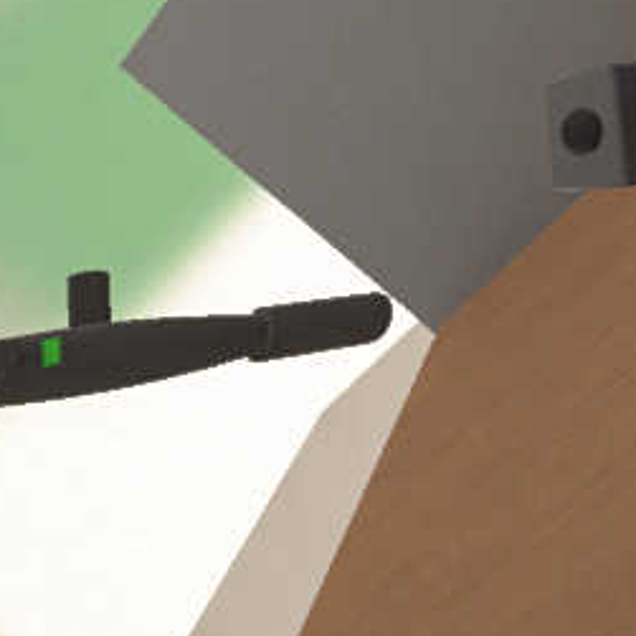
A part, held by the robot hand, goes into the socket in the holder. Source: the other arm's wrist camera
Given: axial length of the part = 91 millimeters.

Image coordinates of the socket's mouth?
(579, 132)
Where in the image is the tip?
(374, 317)
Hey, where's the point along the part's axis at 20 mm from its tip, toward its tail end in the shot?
(167, 349)
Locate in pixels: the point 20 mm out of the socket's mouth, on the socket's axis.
(406, 146)
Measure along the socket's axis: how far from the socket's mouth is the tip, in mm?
24 mm
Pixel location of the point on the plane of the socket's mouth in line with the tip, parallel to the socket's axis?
(578, 284)
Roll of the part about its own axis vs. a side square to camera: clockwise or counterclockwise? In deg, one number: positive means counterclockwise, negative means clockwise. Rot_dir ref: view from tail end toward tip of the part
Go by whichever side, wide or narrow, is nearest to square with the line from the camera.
9
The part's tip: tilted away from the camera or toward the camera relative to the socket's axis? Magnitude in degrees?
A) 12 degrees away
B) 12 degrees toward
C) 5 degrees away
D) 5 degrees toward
A
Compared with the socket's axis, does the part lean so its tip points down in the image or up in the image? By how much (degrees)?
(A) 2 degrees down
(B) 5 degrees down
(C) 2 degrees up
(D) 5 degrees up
A
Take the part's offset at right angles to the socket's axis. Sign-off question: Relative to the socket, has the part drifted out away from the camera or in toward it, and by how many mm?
Out away from the camera, 6 mm
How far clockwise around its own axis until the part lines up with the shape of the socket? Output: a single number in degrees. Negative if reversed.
17
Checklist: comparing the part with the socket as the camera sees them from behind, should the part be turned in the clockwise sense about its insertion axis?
Yes
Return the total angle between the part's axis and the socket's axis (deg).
12
